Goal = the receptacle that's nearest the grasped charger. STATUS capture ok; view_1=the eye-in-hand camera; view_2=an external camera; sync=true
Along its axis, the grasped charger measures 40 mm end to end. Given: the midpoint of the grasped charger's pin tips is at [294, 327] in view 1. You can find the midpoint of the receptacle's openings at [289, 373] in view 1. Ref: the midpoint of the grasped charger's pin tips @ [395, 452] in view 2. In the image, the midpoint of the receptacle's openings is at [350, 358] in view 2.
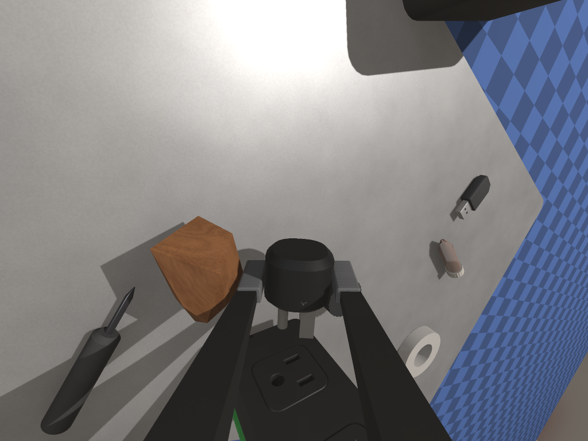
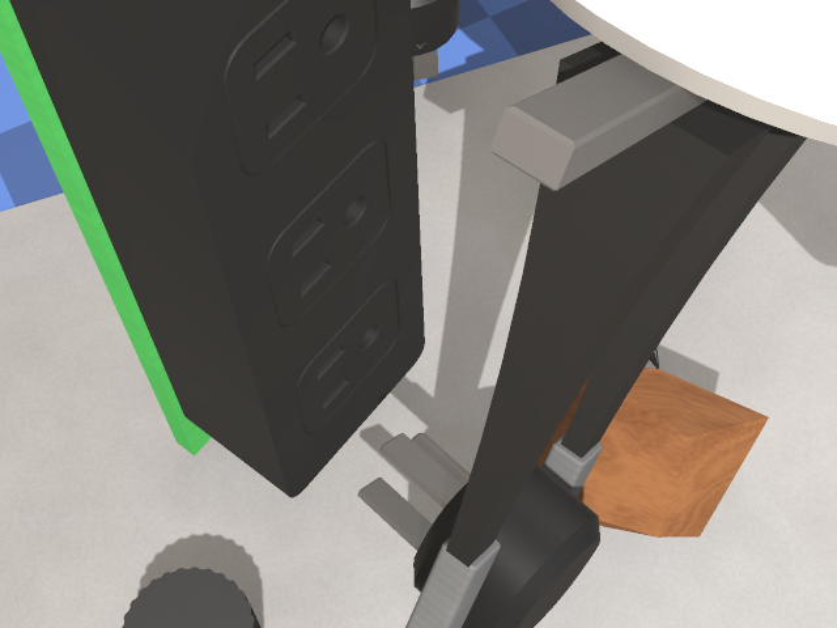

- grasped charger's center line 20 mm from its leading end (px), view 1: [297, 289]
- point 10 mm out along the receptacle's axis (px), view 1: [288, 357]
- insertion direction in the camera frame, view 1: [0.00, 0.94, 0.35]
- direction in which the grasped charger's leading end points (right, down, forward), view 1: [-0.06, 0.96, 0.27]
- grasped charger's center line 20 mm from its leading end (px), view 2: [472, 522]
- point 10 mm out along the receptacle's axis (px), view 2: [391, 386]
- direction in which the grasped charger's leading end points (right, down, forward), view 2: [-0.72, -0.61, 0.32]
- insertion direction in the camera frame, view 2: [-0.78, -0.53, 0.33]
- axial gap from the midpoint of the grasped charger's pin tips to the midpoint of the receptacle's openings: 17 mm
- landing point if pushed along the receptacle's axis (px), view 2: [329, 404]
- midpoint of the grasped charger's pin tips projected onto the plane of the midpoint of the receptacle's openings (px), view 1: [294, 354]
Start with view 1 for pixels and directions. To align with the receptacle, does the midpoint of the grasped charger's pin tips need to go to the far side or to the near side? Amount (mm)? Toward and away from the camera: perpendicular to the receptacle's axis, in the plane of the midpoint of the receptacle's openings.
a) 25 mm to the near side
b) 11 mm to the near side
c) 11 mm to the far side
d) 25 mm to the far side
b
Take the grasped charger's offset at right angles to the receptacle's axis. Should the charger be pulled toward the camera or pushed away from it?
pulled
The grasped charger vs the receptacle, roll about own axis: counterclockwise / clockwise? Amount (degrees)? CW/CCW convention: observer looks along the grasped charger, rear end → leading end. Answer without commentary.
30° clockwise
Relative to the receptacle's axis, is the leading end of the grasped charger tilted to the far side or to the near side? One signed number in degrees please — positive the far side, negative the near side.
-5
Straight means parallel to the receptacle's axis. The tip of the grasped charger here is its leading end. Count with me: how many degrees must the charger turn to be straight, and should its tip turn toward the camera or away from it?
5 degrees, away from the camera.
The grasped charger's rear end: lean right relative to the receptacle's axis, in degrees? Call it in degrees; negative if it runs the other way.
+4
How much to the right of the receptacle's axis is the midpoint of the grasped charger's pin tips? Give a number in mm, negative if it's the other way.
+3
